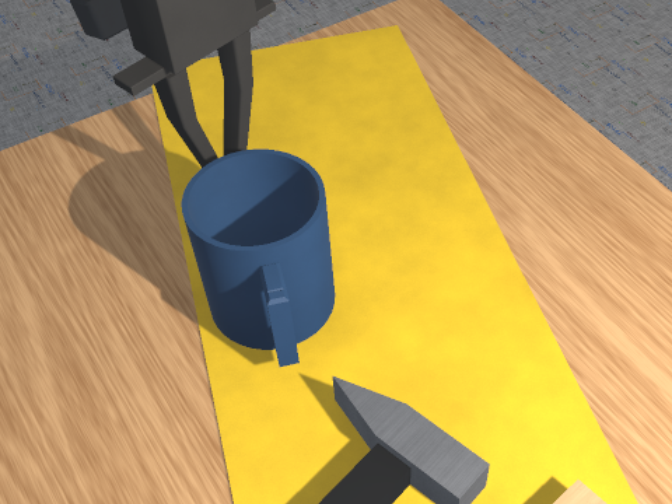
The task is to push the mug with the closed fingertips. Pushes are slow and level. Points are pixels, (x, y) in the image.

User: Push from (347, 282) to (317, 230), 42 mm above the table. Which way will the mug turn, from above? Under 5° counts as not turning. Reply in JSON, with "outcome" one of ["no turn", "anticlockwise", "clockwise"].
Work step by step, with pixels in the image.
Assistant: In the image, it goes mostly up.
The center of mass is at (267, 266).
The push's line passes right of the center of mass.
Pushing up, right of the center of mass, turns it counterclockwise.
Answer: {"outcome": "anticlockwise"}
